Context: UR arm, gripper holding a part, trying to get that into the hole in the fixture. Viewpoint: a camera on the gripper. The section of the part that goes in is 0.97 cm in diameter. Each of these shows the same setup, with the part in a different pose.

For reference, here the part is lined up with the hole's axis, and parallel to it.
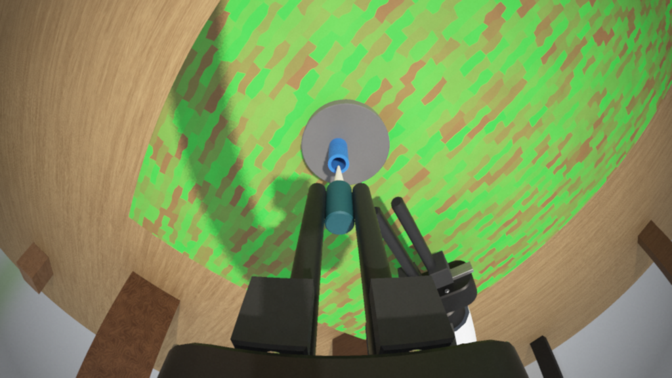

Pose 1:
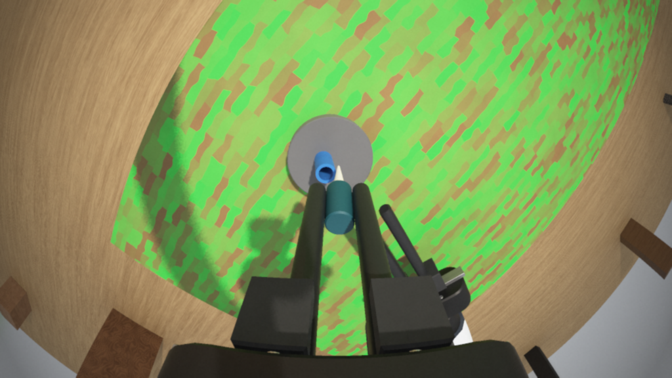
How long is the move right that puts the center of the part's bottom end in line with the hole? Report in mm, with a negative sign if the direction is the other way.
-11.5

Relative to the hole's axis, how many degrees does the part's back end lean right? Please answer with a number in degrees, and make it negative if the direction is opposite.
-7.3

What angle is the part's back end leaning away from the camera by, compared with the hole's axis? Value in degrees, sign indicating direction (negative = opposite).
5.6

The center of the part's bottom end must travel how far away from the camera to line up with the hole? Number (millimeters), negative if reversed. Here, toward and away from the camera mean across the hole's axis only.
5.8

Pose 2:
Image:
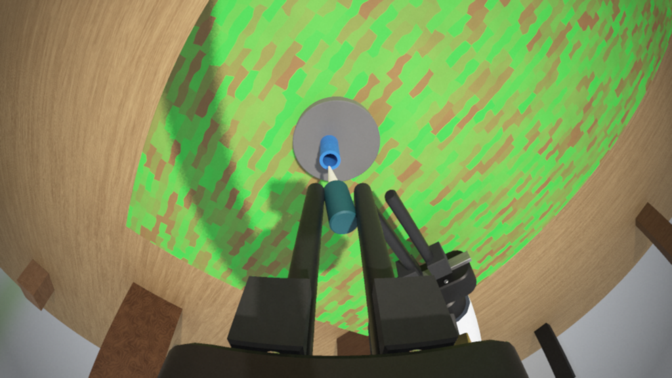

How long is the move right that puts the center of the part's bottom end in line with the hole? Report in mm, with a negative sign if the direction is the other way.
1.0

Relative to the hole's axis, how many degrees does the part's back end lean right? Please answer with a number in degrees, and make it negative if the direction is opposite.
5.7

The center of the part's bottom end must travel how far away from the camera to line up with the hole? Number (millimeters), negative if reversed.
-1.8

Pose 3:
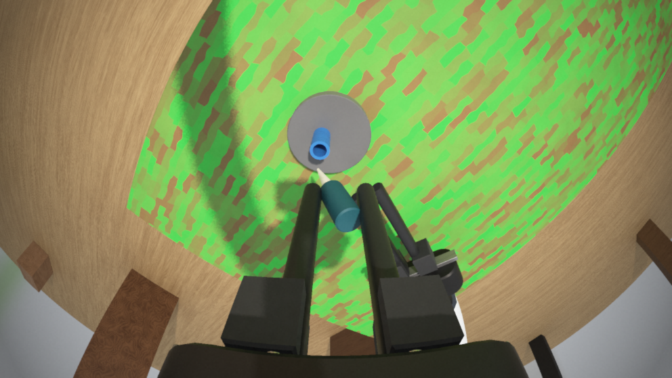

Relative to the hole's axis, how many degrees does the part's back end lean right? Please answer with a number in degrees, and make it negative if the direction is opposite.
17.4

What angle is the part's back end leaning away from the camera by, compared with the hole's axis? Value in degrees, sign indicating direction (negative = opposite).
-4.6

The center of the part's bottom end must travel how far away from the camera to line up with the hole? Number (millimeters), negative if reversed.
-6.3

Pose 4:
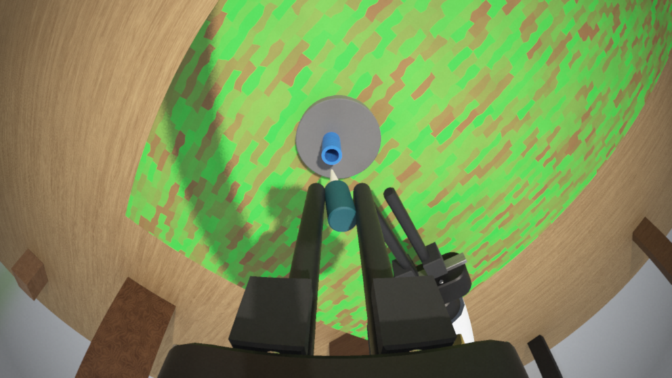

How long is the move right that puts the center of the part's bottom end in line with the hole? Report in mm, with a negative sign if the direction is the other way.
0.4

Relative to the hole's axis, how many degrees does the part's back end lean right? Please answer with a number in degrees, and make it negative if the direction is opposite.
4.5

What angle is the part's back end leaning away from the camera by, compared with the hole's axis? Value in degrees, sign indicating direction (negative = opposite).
-3.2

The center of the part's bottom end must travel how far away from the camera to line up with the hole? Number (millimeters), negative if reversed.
-6.5

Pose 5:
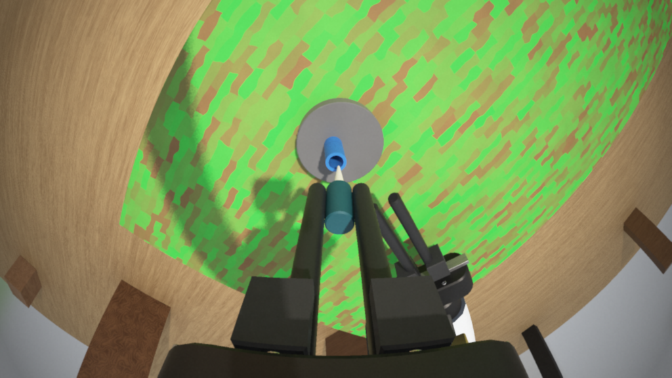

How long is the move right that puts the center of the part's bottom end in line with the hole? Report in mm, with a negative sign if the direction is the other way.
-1.4

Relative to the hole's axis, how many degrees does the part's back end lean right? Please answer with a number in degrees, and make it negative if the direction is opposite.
-4.0

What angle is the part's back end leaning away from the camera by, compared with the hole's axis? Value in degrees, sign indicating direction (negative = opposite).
-0.8

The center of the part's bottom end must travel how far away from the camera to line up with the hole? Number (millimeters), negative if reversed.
-0.9

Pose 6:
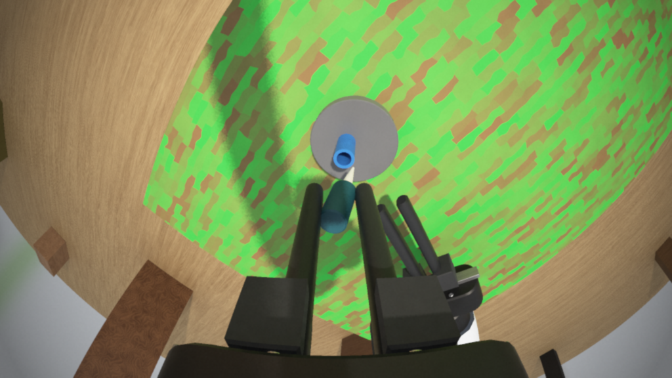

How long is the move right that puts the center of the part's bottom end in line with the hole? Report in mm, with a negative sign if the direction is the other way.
-8.3

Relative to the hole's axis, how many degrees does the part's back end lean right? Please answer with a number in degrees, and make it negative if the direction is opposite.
-7.5

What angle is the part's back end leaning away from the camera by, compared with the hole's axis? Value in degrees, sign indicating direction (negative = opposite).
-0.3

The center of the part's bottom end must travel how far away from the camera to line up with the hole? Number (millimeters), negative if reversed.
-3.6

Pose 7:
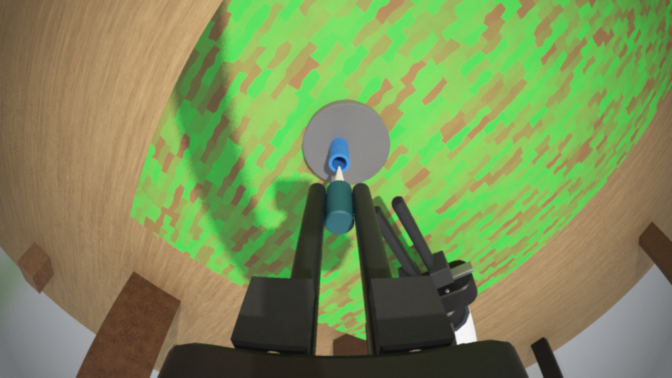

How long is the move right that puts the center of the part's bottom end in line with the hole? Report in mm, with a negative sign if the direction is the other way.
0.1

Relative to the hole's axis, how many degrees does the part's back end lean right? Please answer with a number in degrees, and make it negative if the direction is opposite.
-0.3

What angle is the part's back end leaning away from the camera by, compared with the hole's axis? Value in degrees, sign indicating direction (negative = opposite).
-0.3

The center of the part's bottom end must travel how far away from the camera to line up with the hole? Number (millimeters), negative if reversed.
-0.2
